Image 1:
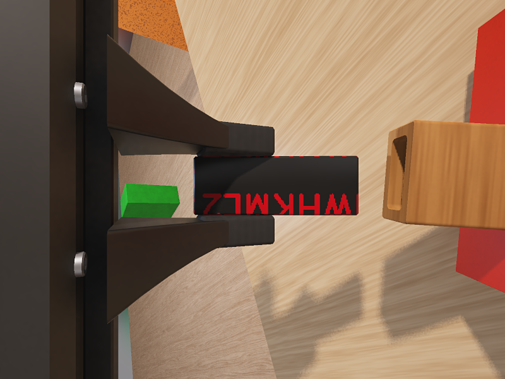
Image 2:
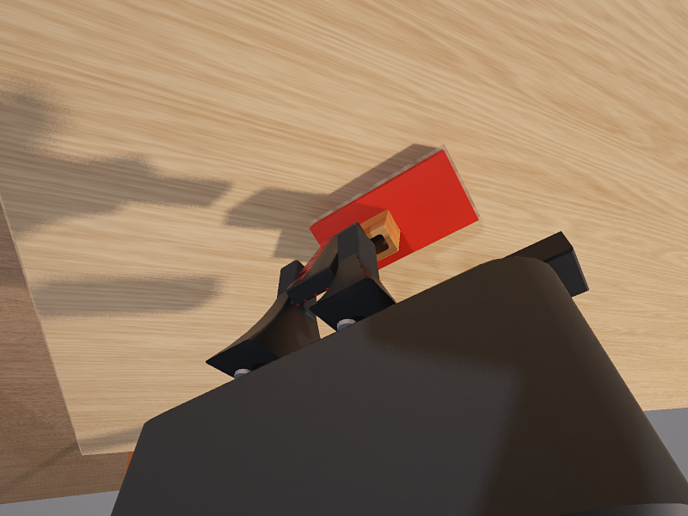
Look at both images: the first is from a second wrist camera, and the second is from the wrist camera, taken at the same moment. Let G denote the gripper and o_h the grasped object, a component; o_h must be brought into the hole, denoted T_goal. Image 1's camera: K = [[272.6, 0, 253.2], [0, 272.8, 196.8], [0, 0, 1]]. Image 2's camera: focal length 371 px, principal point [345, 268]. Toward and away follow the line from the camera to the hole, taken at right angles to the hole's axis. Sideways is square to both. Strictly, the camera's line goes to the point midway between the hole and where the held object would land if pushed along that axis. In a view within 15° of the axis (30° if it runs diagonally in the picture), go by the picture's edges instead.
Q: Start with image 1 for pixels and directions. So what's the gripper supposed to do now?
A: Swing the component's tail end 4 deg up in the image, pivoting on its tip. Twist it 2 deg clockwise, as seen from its tail end. Shift the component 4.2 mm up in the image and 11.0 mm towards the camera. Then push it straight in.
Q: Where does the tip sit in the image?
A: [355, 185]
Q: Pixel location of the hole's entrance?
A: [396, 173]
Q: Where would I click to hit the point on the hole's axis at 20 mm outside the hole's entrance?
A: [320, 169]
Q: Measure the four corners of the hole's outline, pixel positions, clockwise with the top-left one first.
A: [392, 139], [407, 134], [401, 211], [386, 208]
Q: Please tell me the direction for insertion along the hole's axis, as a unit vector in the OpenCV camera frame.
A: [1.00, 0.06, -0.03]
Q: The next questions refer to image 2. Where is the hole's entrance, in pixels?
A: [367, 250]
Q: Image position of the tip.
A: [345, 237]
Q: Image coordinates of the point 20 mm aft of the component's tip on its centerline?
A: [333, 254]
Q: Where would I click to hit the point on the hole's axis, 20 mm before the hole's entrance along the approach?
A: [361, 266]
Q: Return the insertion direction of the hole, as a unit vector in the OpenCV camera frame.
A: [0.16, -0.37, 0.92]
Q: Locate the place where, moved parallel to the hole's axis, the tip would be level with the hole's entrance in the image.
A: [347, 232]
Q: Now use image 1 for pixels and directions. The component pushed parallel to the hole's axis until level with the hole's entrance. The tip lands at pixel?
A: [377, 187]
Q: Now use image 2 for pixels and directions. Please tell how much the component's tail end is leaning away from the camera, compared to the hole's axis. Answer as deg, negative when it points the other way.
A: +3
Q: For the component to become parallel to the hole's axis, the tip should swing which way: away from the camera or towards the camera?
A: away
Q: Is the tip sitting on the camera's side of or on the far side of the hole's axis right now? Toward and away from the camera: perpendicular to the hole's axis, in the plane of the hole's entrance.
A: camera's side
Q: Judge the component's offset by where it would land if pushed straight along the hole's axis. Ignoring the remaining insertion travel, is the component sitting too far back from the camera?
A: No.
